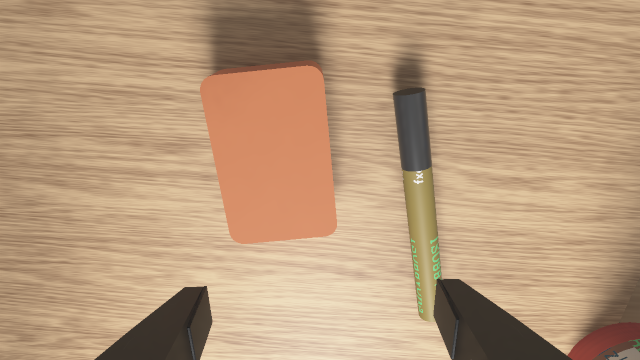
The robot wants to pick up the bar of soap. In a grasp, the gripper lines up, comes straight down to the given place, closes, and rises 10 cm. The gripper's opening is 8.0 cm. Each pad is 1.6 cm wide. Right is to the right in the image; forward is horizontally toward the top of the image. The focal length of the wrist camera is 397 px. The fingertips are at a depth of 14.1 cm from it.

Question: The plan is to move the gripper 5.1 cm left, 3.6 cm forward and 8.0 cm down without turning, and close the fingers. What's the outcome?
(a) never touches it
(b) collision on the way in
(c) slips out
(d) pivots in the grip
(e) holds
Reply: b

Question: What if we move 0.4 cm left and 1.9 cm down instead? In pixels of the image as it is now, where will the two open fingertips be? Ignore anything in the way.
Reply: (212, 271) and (411, 265)

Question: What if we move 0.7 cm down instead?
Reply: (214, 291) and (429, 284)
